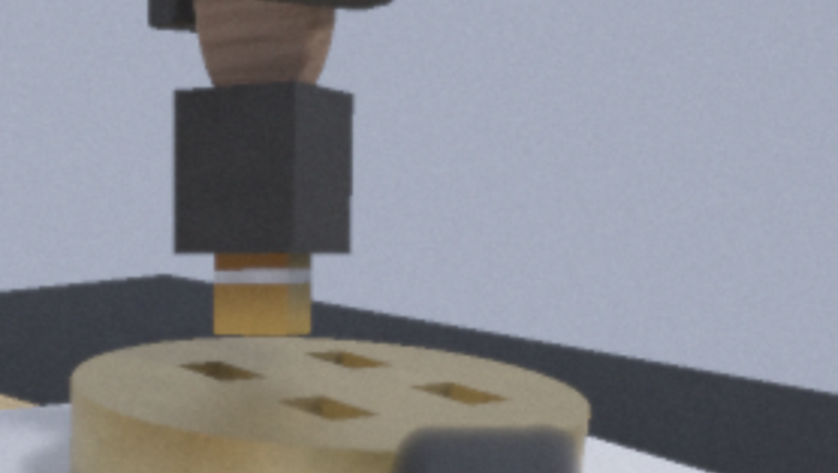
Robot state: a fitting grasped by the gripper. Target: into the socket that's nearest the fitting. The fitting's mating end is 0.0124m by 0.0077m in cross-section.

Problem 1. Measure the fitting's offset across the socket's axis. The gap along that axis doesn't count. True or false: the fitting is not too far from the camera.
False
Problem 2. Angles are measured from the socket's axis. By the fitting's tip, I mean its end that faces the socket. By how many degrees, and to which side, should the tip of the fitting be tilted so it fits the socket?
3° to the left
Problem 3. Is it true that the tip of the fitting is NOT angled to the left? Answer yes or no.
yes
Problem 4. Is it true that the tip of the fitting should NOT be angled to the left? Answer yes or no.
no
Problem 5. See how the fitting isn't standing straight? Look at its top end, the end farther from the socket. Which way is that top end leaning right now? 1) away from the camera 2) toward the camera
1
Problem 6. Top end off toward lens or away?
away
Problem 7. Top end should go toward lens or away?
toward
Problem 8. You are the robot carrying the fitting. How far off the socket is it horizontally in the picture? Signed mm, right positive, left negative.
+6 mm
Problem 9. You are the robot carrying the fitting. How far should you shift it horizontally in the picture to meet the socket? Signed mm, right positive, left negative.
-6 mm
